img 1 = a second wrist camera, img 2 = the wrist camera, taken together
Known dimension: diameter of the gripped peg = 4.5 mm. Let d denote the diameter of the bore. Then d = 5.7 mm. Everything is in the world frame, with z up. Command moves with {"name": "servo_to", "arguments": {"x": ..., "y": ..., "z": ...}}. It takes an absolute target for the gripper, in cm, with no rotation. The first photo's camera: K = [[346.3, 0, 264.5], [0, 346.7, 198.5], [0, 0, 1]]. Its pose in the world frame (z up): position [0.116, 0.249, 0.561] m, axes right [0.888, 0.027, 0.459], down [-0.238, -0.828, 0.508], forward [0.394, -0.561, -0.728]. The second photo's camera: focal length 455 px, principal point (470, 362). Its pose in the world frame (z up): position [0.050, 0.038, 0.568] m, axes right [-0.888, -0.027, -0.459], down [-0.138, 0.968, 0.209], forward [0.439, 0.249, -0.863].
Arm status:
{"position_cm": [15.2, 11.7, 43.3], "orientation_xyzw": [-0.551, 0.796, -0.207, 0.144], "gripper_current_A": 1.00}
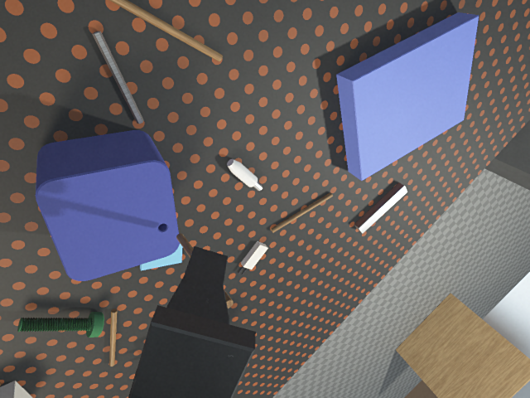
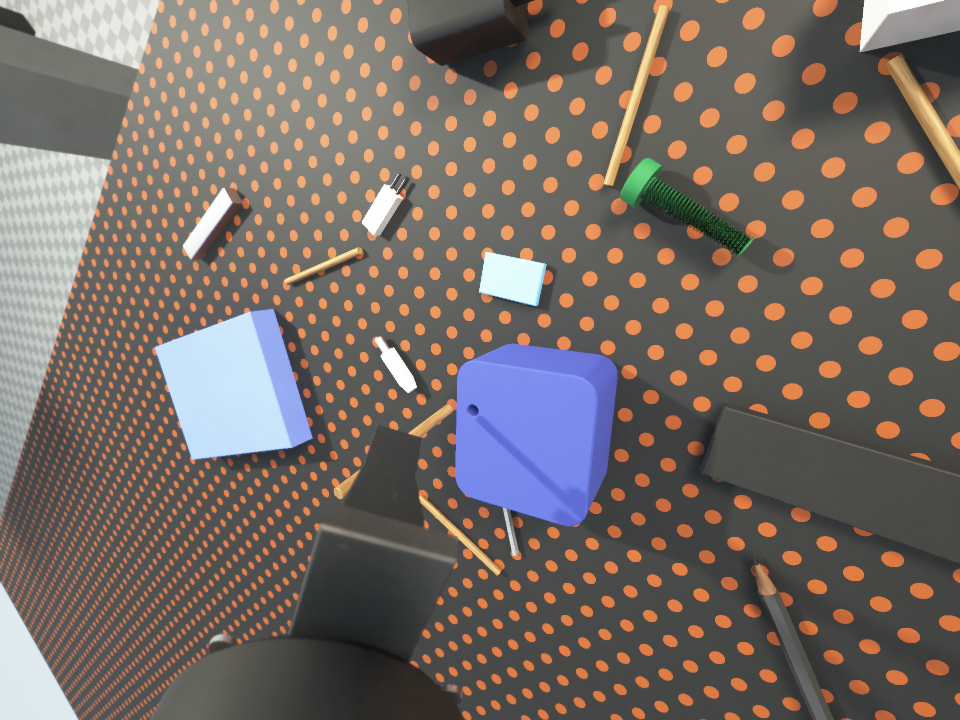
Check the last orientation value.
[-0.551, 0.796, -0.207, 0.144]

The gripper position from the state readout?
[15.2, 11.7, 43.3]
